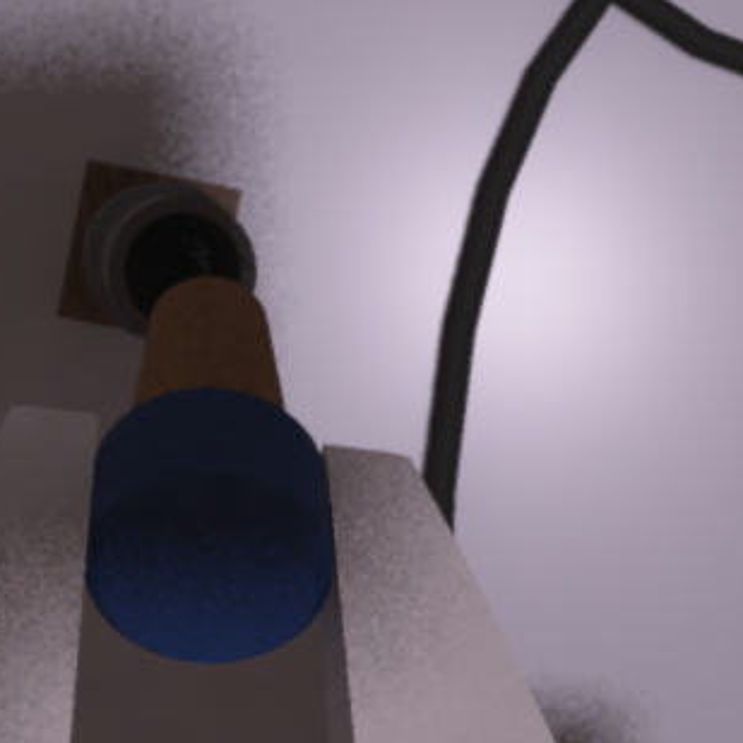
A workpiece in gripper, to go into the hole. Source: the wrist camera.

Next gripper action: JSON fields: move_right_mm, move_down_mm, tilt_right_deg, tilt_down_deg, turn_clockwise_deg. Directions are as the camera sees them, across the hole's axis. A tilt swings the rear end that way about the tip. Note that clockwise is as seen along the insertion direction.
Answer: {"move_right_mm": 0.7, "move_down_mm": -3.0, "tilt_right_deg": 4, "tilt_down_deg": -32, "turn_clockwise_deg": 0}

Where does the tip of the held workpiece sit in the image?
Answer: [209, 326]

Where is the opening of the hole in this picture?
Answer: [182, 271]

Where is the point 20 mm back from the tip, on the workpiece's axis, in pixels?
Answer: [208, 479]

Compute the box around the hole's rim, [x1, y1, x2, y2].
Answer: [124, 212, 241, 330]

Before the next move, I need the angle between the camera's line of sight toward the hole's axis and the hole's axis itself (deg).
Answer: 4°

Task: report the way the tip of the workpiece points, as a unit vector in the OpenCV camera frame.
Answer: [0.04, -0.43, 0.90]

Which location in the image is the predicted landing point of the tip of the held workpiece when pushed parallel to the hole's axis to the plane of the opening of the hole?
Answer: [176, 298]

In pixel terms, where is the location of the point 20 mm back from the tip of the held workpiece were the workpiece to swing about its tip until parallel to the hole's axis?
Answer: [229, 343]
